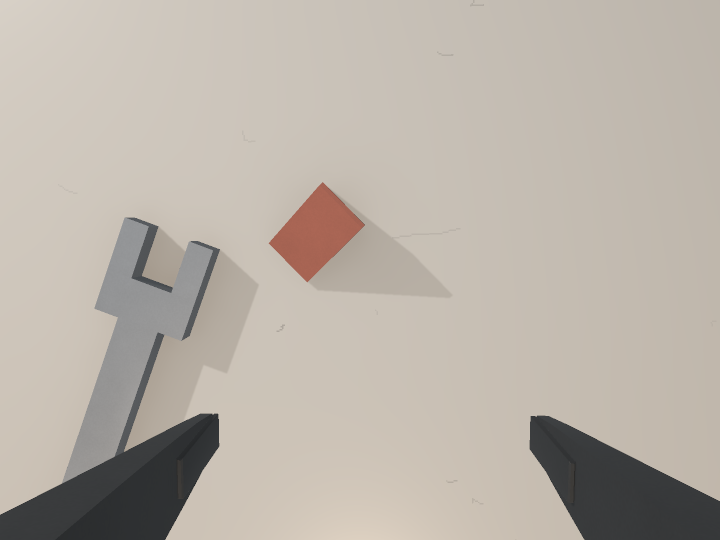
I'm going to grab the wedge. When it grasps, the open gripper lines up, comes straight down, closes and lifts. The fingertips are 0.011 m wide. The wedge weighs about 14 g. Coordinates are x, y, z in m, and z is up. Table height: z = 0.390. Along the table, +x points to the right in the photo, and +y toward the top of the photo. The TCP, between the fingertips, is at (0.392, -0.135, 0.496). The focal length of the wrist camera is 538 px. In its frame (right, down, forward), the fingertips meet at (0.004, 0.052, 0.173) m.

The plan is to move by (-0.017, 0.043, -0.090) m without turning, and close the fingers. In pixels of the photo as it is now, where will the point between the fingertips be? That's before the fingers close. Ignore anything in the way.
(337, 273)

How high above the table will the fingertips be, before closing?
0.016 m

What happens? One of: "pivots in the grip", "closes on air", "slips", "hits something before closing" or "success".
closes on air

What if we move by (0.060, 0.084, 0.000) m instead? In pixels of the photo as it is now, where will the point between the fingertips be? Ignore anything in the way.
(568, 166)

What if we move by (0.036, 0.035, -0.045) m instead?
(462, 303)

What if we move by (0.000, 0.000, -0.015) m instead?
(373, 415)
